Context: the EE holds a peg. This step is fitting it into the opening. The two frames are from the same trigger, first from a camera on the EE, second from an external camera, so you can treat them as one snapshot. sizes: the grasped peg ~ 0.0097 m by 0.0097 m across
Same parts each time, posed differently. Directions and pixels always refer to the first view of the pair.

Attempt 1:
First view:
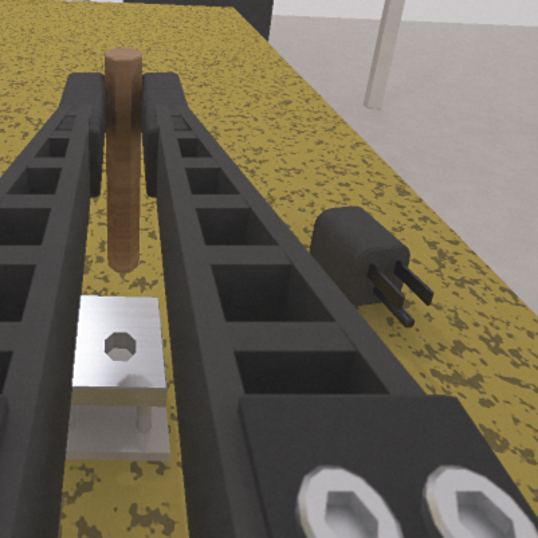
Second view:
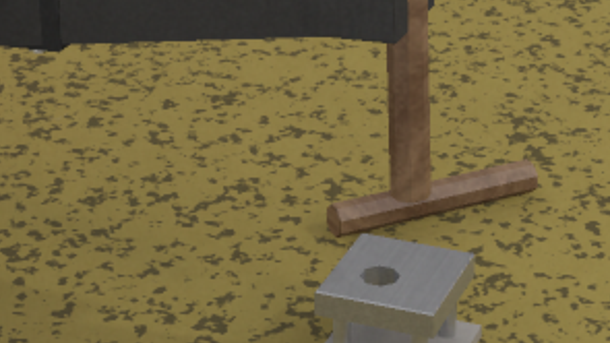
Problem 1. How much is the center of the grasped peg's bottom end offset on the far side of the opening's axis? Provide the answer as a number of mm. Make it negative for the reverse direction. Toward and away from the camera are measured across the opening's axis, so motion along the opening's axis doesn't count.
8.1
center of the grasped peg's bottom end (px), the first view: (123, 261)

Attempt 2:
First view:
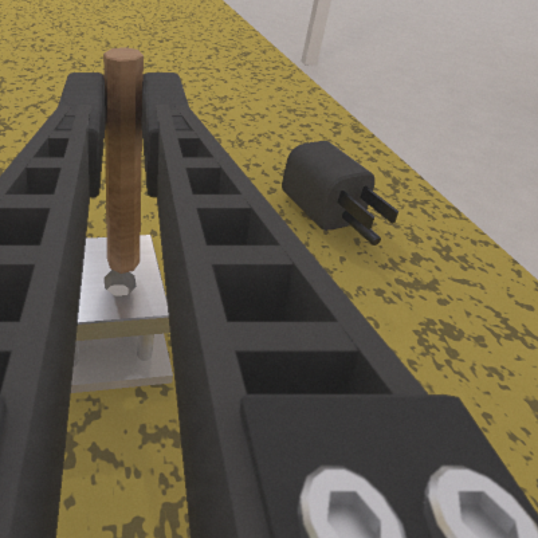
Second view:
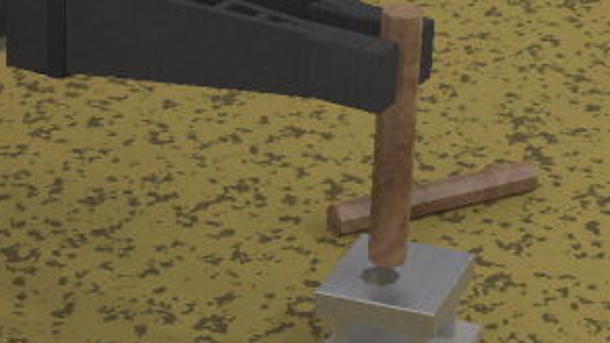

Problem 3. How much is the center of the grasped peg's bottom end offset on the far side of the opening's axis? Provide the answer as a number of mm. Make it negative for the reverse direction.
2.5
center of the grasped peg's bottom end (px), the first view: (123, 261)

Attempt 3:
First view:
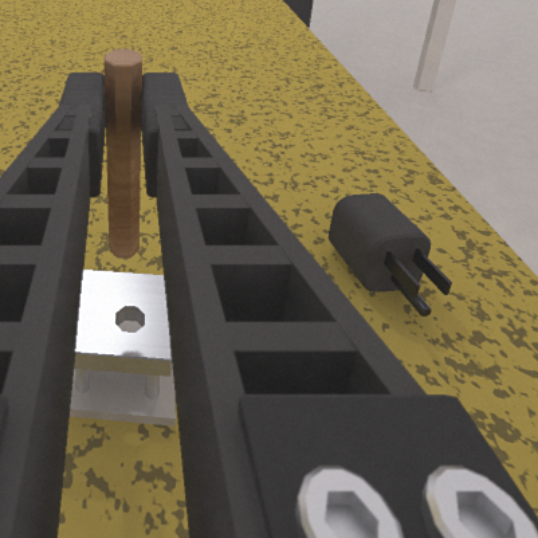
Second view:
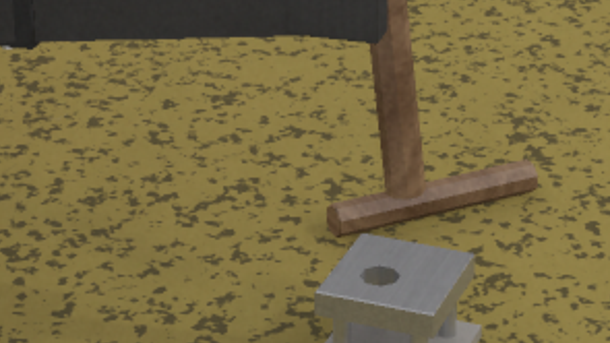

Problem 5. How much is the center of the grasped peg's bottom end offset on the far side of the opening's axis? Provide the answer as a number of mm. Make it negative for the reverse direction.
6.1
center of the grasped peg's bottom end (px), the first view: (124, 246)
